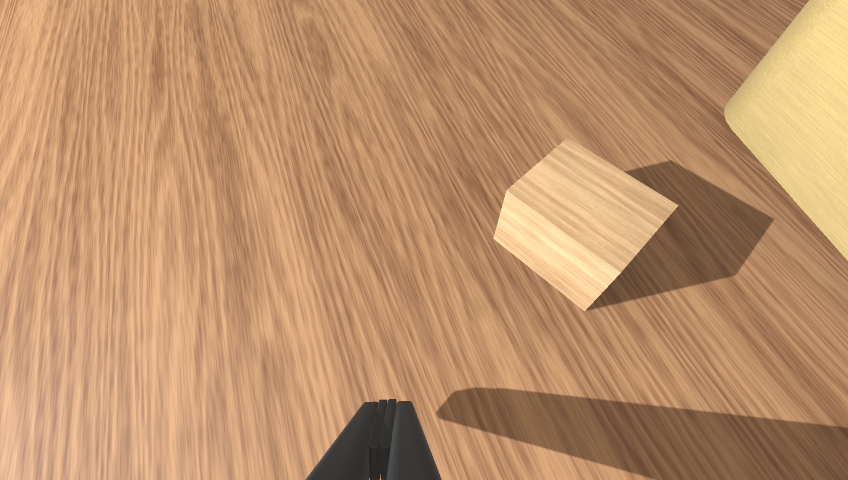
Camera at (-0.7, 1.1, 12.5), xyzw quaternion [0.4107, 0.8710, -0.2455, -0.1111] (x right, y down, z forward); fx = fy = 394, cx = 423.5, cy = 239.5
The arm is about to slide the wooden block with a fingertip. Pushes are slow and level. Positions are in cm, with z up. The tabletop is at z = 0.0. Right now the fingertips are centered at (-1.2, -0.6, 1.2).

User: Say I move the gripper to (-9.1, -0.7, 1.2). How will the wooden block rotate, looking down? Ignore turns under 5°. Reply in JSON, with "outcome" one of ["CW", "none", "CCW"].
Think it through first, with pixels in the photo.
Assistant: The push goes from (388, 412) to (540, 220).
In the photo, it goes mostly up.
The center of mass is at (576, 223). Projected to the push's height, it's at (574, 227).
The push's line passes left of the center of mass.
Pushing up, left of the center of mass, turns it clockwise.
Answer: {"outcome": "CW"}
